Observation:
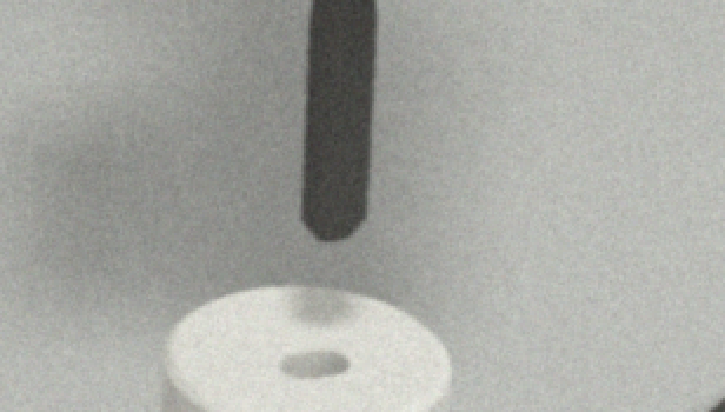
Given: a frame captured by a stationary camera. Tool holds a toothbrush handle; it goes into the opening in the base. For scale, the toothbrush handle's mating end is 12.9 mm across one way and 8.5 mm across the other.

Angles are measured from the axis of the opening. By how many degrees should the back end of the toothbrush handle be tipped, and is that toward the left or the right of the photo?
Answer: 1.5°, toward the right.
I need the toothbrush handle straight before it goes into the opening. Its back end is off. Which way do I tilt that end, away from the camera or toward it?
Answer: Away from the camera.
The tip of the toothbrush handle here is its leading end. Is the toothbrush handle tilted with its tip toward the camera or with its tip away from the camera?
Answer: It's tilted 4.7° with its tip away from the camera.
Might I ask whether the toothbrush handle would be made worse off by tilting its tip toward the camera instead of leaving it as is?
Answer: No
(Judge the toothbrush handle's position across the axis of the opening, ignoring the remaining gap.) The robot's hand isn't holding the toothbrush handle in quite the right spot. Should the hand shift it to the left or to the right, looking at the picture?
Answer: It should shift it to the left.
